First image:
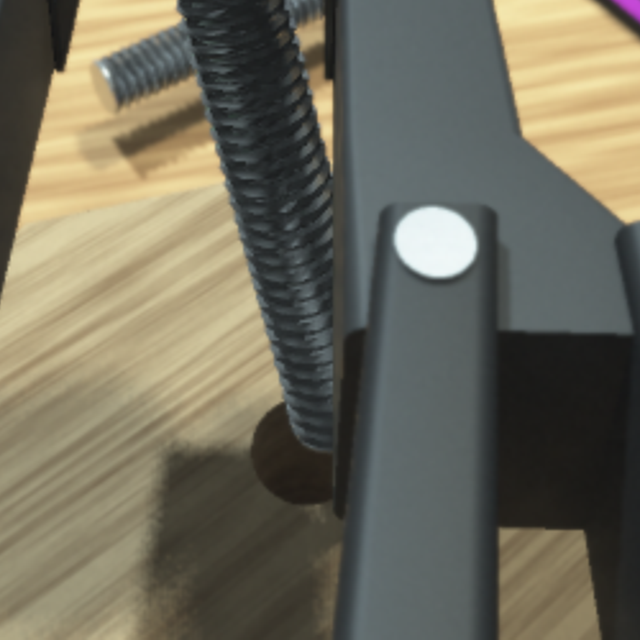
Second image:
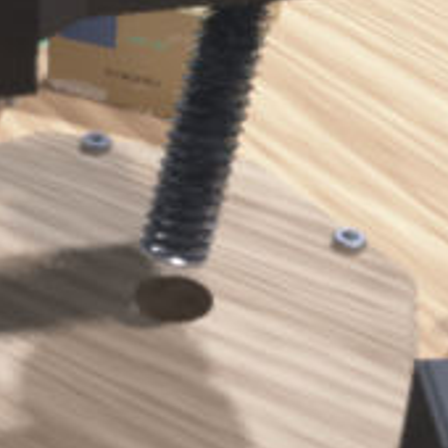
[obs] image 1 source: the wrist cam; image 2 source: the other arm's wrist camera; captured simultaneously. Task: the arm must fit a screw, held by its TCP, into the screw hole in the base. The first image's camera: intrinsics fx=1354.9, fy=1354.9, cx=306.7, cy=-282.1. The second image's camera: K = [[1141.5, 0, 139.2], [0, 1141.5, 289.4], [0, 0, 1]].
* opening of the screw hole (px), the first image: (306, 449)
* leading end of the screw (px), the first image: (341, 416)
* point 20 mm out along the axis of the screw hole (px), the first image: (310, 330)
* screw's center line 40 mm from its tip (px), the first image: (247, 56)
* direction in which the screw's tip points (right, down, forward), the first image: [0.22, 0.94, 0.27]
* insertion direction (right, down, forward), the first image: [-0.02, 0.85, 0.53]
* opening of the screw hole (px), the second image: (173, 298)
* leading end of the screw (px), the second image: (172, 256)
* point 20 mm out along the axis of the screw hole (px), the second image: (186, 175)
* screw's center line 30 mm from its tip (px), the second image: (231, 31)
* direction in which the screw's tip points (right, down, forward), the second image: [-0.24, 0.92, 0.30]
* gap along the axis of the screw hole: 9.7 mm
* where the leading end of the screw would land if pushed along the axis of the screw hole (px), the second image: (166, 314)
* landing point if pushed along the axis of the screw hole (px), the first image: (337, 471)
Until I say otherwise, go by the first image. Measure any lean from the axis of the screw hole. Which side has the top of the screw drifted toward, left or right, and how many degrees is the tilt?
Left, 15°
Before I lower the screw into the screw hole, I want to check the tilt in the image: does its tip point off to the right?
Yes
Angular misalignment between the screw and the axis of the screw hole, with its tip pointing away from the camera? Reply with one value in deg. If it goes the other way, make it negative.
-15
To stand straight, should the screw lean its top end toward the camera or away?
toward
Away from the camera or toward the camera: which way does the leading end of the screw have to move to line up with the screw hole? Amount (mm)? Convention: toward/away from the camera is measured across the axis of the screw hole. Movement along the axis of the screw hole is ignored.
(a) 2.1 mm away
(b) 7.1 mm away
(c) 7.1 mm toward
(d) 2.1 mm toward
a
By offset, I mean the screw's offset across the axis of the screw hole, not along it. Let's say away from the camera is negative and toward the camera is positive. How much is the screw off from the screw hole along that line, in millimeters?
+2.1 mm
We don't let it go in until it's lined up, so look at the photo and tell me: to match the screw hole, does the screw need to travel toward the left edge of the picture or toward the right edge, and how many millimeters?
Toward the left edge, 3.3 mm
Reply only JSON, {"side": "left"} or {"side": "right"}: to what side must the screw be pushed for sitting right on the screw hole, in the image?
{"side": "left"}
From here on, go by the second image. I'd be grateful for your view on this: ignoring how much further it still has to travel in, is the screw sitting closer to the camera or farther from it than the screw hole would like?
closer
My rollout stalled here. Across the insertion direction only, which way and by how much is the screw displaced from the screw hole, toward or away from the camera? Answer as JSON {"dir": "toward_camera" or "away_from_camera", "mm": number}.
{"dir": "toward_camera", "mm": 3.8}
